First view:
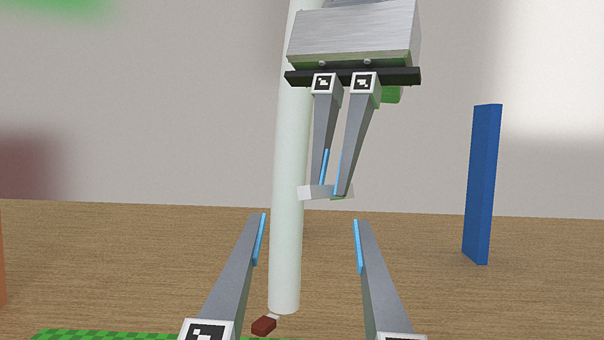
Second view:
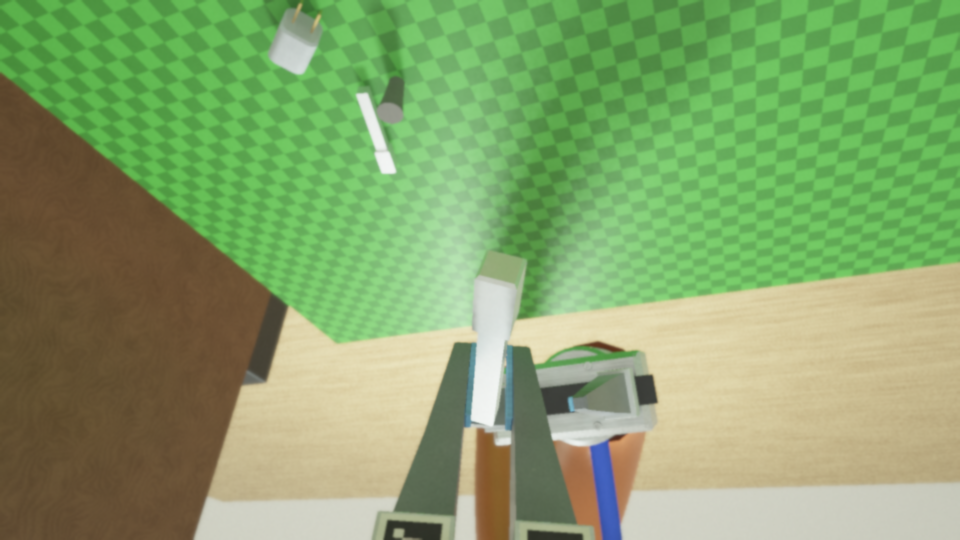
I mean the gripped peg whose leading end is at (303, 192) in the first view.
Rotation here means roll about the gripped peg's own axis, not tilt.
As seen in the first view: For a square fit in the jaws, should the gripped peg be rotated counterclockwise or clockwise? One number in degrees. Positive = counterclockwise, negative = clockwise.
-13
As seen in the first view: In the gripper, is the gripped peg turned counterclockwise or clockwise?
Counterclockwise
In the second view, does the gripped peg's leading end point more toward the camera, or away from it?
Away
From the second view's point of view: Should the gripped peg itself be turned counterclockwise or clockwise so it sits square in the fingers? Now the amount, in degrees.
13° counterclockwise
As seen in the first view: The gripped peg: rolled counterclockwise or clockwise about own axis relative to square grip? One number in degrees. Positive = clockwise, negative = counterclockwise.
-13
